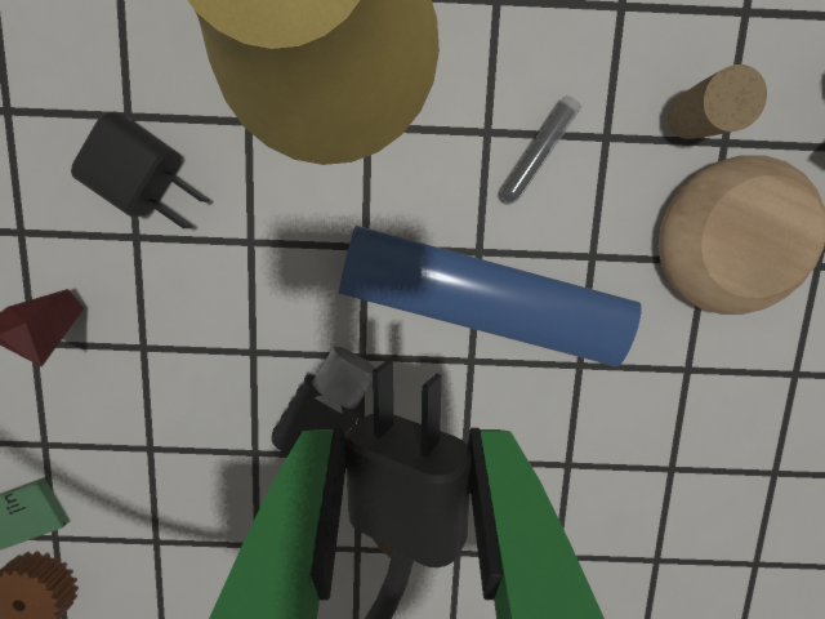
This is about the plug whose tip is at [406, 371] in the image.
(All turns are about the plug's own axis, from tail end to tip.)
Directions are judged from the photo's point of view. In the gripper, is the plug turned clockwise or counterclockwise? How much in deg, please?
Clockwise, 31.0 degrees
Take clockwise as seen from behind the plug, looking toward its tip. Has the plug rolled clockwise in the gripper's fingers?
No
